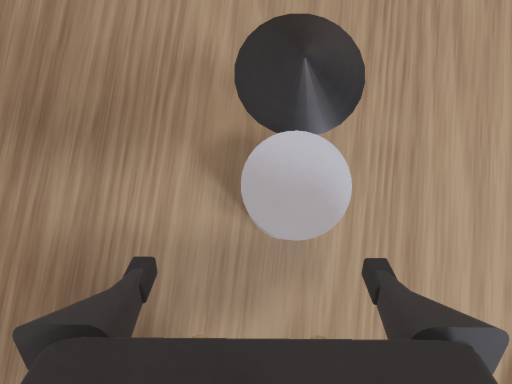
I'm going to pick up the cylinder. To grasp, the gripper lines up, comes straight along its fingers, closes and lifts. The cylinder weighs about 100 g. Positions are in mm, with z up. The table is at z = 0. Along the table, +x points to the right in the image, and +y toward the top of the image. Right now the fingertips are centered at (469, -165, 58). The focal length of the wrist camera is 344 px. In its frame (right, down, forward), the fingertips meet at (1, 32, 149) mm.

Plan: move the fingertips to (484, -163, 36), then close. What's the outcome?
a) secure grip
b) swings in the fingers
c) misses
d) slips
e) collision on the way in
c

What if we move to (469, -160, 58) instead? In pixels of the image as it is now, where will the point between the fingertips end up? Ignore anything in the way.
(259, 252)

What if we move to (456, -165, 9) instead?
(237, 258)

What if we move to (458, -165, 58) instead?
(235, 265)

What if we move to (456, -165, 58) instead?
(229, 265)

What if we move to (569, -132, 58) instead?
(485, 190)

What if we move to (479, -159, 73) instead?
(286, 253)
